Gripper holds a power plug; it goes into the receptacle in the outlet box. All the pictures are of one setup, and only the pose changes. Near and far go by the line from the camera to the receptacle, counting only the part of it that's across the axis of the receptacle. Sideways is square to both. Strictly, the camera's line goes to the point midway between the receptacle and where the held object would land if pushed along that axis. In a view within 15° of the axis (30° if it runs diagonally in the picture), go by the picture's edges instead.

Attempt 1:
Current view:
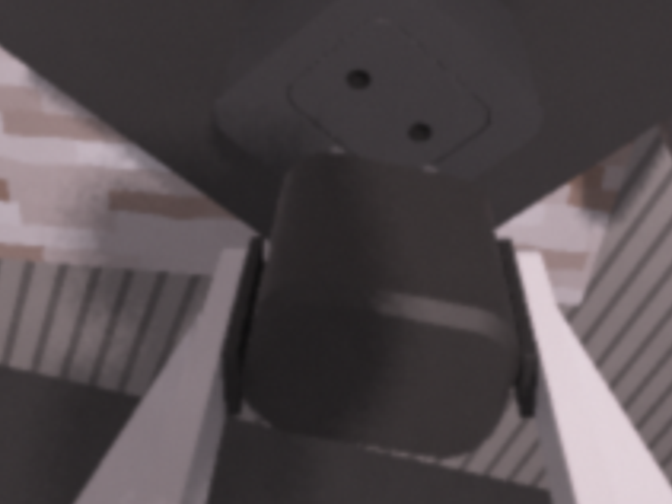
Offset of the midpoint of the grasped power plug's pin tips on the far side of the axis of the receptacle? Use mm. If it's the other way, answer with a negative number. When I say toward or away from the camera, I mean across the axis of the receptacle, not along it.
5

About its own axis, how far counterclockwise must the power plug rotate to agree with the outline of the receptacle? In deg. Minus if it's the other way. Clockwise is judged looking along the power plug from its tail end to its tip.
-34

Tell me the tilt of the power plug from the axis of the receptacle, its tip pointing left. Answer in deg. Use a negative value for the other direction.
0
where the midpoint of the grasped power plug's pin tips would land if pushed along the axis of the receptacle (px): (381, 123)

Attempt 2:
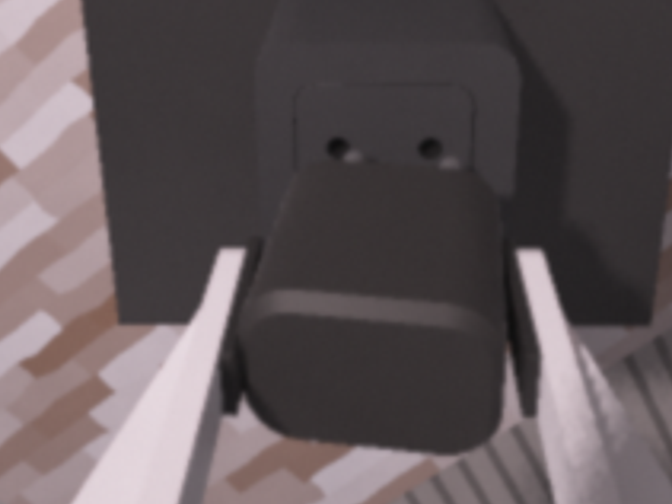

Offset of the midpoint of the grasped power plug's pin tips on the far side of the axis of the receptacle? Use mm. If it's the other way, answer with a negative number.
-1

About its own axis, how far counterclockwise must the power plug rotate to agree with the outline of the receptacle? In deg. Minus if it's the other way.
0

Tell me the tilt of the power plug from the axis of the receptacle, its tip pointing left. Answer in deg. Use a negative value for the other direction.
-7
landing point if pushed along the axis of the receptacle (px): (401, 144)

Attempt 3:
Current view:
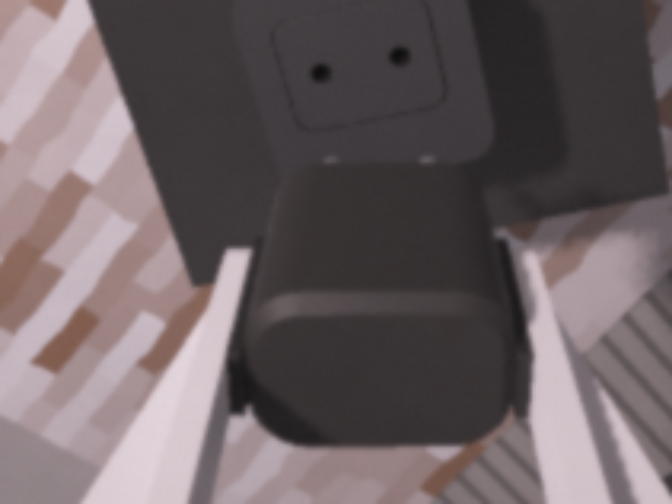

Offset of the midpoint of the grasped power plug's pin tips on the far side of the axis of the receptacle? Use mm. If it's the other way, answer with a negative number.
7

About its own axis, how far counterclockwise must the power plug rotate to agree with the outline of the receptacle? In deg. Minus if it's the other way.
13

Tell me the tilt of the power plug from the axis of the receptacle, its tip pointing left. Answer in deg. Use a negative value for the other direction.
0
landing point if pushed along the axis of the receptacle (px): (382, 94)

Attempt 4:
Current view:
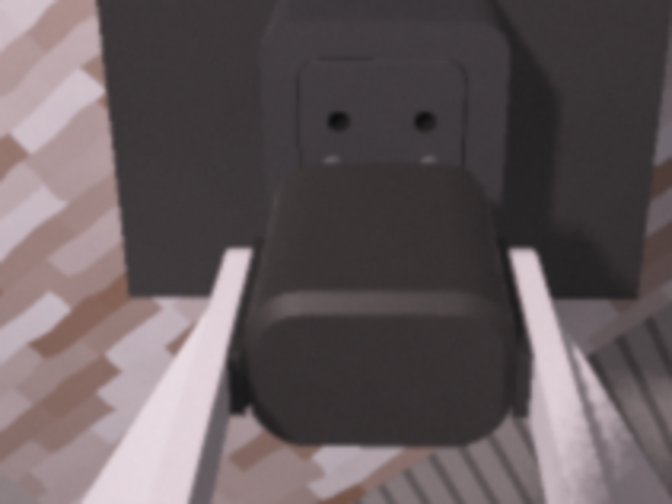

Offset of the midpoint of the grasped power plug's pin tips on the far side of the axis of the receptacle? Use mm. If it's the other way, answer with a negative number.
0

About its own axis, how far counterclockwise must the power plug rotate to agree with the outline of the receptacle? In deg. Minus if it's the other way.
0

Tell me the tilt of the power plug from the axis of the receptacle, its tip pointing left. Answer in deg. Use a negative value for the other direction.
0
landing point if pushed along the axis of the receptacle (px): (382, 121)

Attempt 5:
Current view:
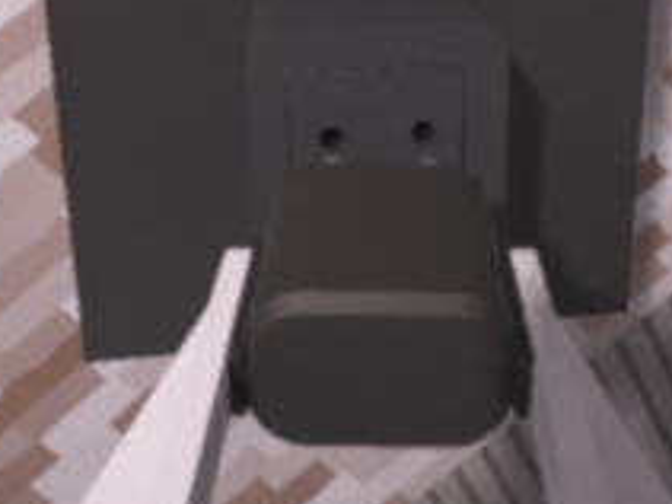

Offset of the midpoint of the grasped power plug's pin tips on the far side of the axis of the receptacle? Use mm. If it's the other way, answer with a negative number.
3

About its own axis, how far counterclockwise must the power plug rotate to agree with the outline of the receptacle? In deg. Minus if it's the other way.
1

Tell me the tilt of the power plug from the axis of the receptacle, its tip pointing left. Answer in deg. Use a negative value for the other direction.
-8
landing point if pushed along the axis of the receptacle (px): (378, 148)

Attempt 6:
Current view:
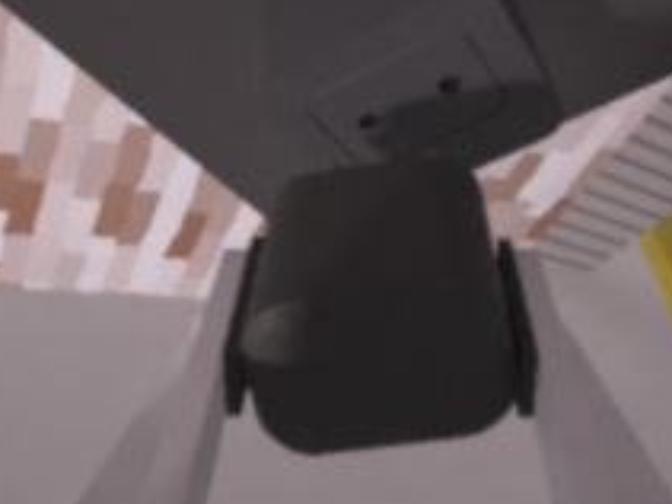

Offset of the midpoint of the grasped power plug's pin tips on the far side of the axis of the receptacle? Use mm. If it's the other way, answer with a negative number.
2

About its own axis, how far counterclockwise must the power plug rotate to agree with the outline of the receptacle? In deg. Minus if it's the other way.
20

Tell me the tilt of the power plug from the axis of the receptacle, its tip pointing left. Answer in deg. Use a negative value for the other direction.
-5
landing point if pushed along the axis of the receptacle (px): (373, 117)

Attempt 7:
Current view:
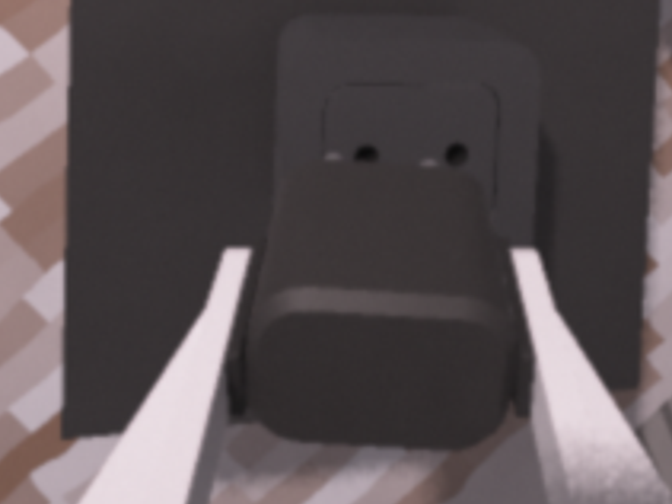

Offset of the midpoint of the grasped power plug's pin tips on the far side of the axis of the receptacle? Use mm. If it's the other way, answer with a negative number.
-4

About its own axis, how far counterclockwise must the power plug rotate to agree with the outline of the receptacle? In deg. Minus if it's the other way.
1

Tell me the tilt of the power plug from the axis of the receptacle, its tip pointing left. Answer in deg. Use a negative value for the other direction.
-16
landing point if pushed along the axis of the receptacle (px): (378, 157)

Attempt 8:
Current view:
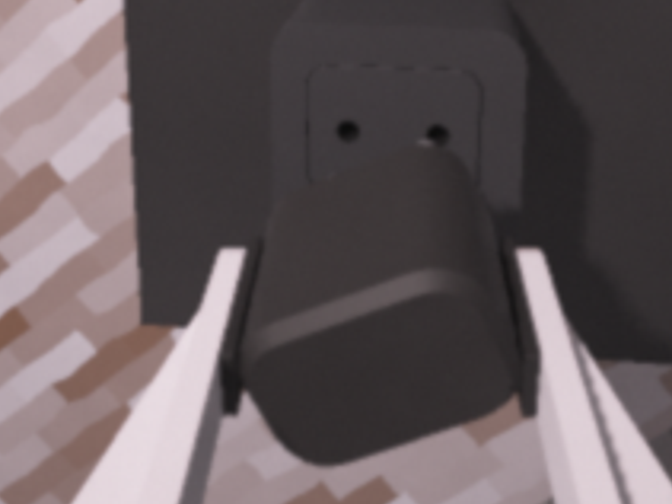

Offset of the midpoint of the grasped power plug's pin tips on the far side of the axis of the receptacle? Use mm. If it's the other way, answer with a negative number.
2

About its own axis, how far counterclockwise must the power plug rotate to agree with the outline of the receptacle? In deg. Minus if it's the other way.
-24

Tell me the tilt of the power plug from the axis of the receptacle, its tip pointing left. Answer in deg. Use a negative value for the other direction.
6
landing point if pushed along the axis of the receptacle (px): (386, 141)
